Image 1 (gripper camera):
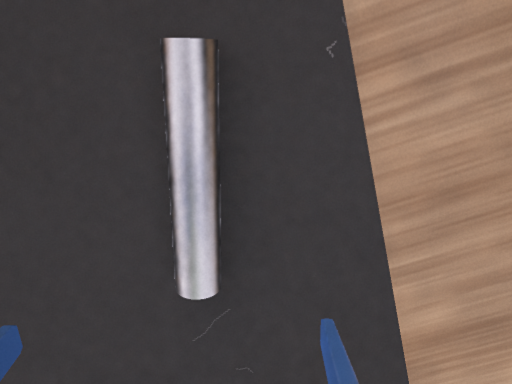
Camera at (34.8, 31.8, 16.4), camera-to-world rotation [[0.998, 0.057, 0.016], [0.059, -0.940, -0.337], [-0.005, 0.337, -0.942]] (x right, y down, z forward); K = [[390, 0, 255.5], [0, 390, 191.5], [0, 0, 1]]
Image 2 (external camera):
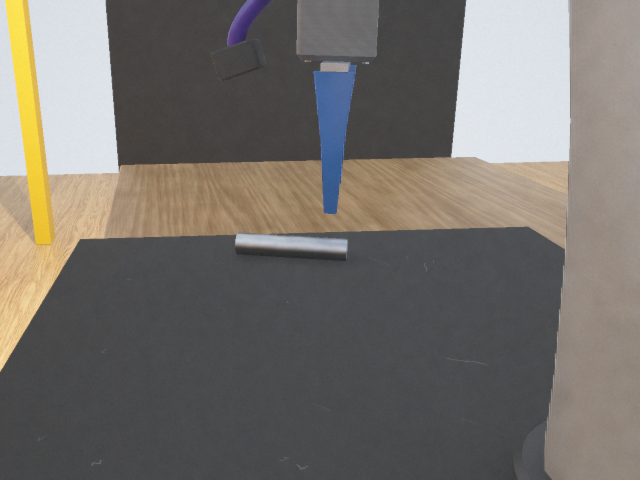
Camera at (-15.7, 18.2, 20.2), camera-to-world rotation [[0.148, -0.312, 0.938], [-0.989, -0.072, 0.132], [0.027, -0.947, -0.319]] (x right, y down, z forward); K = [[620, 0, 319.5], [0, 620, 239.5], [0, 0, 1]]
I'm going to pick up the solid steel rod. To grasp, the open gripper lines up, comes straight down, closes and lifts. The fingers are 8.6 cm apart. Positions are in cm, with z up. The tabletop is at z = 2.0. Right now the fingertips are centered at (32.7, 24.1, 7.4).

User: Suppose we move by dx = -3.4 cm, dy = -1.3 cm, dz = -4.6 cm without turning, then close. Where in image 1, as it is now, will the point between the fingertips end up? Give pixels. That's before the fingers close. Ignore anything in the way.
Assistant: (109, 278)

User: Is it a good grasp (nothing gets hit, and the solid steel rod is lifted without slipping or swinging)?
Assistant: No
